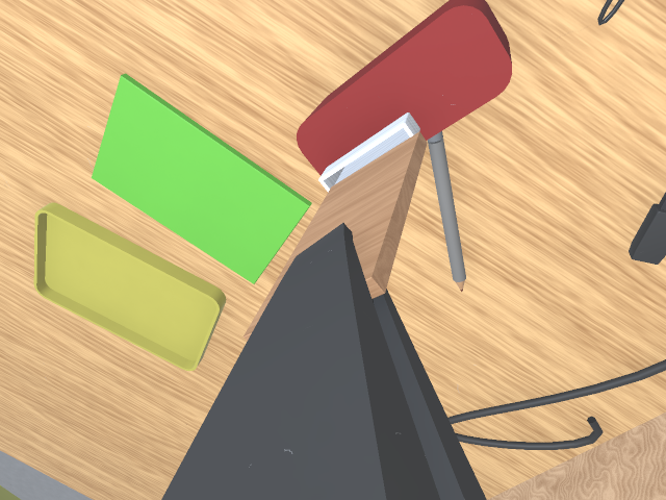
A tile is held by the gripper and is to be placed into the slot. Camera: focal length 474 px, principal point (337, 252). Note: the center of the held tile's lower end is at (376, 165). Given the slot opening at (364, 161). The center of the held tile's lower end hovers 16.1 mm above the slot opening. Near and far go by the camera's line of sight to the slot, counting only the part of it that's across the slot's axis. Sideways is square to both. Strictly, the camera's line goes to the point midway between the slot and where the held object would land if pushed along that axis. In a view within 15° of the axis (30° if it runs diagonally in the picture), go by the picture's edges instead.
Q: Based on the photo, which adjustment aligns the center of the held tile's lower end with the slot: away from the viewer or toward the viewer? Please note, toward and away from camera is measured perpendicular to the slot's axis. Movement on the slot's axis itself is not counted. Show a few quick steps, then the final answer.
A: Leading end at (376, 165), slot at (364, 161)
Gap along the axis ≈ 16.1 mm
Pushed straight in, it lands at (383, 150)
Its miss has a component of 17.5 px toward the viewer
Scale that way ≈ 2.05 px/mm
Offset = 17.5 / 2.05 = 8.5 mm
Answer: away

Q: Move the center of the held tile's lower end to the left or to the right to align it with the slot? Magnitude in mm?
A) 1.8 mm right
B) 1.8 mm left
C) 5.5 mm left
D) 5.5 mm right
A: C

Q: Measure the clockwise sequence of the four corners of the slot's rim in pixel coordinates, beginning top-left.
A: (323, 180), (403, 127), (411, 139), (331, 190)

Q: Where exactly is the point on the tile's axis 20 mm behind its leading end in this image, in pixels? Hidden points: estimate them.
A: (366, 187)

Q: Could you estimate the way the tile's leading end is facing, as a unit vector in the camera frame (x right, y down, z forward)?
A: [0.26, -0.56, 0.79]

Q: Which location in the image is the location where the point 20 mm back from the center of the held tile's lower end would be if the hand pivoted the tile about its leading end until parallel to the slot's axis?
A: (366, 187)

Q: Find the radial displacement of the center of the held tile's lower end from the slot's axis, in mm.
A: 10.2
